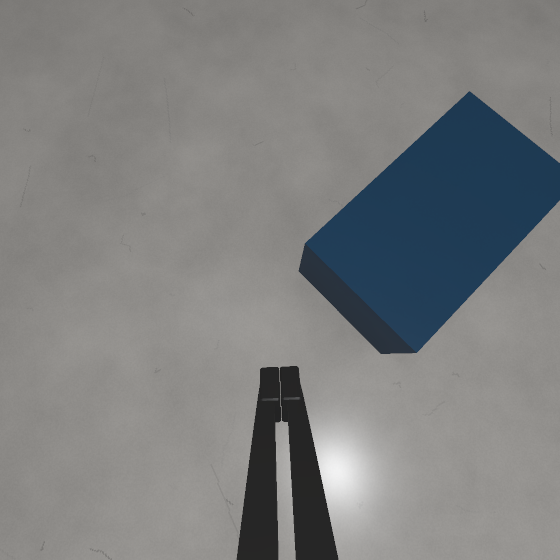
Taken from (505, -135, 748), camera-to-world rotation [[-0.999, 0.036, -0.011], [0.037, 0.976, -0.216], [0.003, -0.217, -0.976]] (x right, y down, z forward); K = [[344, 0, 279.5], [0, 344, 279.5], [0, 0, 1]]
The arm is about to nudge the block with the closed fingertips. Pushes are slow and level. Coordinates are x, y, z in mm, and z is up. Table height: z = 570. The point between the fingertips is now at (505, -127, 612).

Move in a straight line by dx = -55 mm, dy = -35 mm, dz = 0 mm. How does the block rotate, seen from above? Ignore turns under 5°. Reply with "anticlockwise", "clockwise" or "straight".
anticlockwise
